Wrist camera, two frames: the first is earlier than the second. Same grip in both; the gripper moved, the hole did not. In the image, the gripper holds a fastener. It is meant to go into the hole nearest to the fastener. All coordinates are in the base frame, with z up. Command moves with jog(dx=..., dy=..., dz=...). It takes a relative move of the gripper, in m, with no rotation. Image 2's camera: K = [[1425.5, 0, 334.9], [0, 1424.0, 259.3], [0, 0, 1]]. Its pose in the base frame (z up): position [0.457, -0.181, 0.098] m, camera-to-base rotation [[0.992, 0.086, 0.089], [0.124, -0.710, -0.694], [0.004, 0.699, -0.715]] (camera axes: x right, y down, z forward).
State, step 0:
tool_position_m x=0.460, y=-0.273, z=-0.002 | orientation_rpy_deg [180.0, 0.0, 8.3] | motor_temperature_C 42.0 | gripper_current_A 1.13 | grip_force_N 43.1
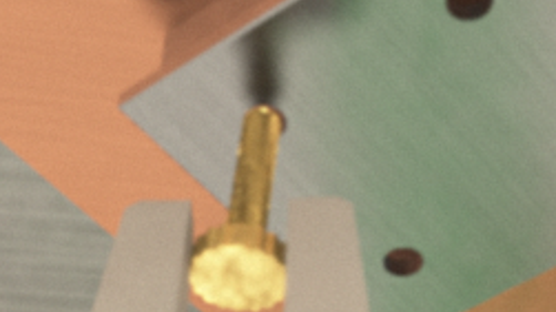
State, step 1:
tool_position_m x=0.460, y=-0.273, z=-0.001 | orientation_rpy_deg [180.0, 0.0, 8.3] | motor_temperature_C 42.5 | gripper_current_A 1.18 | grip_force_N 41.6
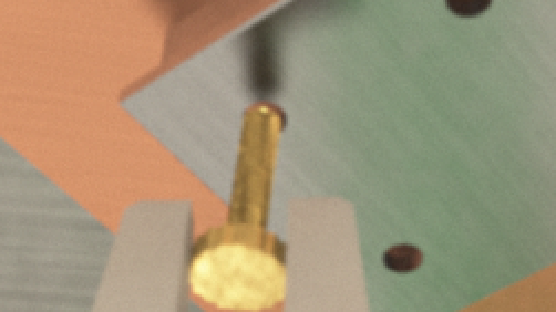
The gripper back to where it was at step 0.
jog(dx=0.000, dy=0.000, dz=-0.001)

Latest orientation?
[180.0, 0.0, 8.3]

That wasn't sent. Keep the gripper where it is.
jog(dx=0.000, dy=0.000, dz=0.000)

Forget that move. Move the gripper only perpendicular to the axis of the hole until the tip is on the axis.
jog(dx=0.000, dy=-0.002, dz=0.000)
